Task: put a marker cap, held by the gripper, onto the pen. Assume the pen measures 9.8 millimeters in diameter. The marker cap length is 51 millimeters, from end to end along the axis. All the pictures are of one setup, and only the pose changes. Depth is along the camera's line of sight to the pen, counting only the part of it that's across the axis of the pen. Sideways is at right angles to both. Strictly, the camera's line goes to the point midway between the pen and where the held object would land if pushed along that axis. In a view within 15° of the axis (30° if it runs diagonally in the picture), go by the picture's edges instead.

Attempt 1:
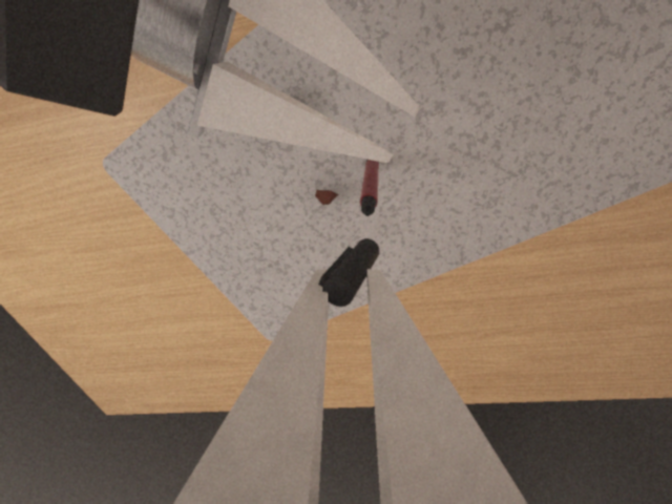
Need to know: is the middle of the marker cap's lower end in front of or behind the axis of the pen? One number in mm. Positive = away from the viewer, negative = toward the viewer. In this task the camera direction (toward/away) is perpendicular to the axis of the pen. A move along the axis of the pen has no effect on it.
7

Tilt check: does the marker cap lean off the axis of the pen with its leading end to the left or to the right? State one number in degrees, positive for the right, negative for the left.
12
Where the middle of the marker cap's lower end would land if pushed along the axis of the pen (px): (369, 224)

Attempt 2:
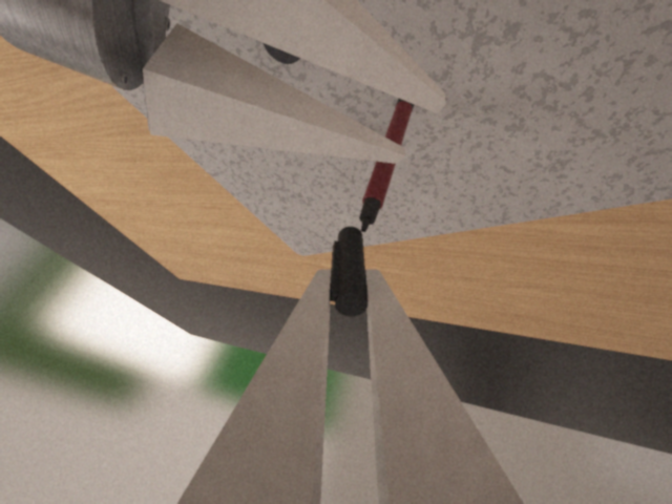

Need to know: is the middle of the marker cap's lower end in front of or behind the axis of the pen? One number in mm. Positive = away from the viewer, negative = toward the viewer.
5

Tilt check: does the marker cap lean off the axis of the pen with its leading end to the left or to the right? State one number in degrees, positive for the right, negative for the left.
-11
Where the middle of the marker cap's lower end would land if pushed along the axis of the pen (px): (351, 232)

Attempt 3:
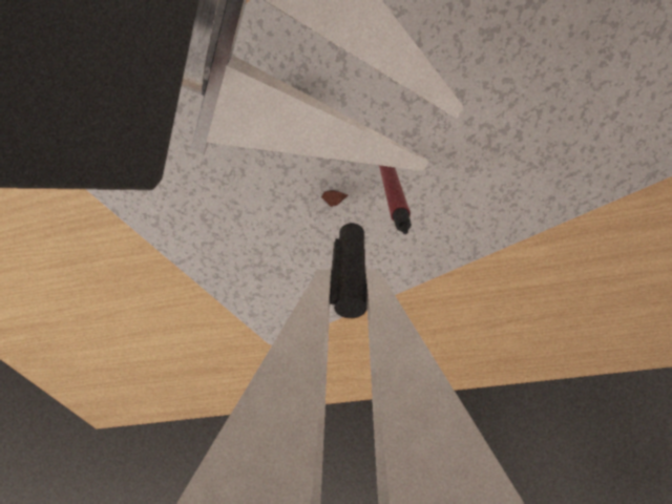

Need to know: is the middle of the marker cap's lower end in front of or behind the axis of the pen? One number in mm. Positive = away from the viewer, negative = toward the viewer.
-8

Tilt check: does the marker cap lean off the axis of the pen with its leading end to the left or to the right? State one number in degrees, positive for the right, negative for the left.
2
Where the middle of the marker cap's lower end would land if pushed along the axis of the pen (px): (351, 228)

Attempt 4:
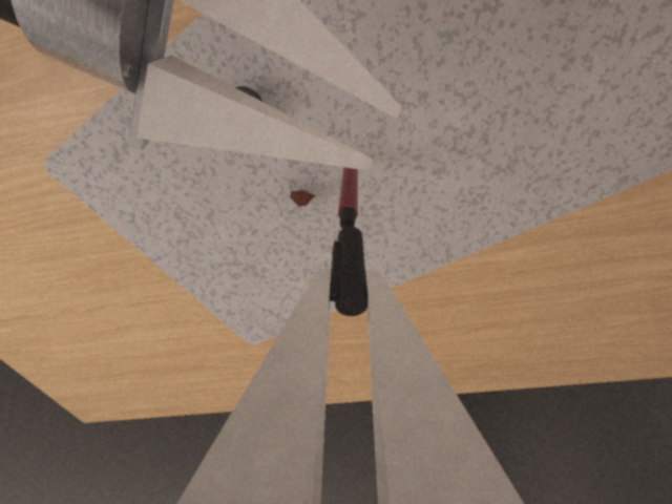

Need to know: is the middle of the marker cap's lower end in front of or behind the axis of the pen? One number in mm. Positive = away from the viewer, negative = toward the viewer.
0

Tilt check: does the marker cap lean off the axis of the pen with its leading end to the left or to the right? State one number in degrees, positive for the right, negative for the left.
-2
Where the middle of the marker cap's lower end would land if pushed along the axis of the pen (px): (350, 231)

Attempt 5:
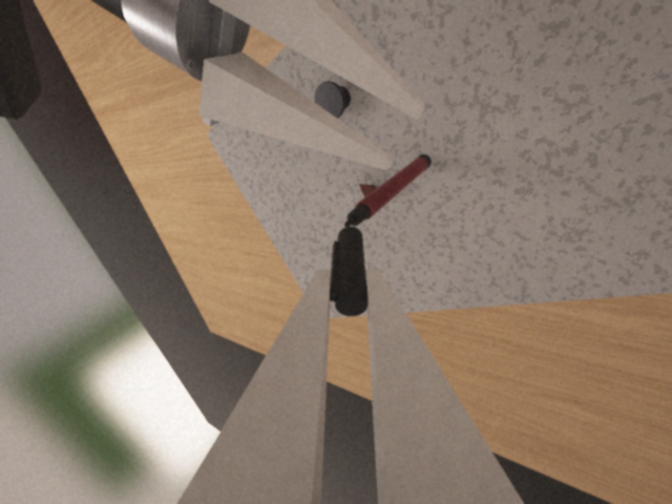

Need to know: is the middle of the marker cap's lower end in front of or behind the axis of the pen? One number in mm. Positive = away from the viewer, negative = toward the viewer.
-4

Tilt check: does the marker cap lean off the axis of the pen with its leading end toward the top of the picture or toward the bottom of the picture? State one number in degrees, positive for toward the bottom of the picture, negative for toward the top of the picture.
-24
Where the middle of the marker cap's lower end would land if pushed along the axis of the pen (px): (357, 230)
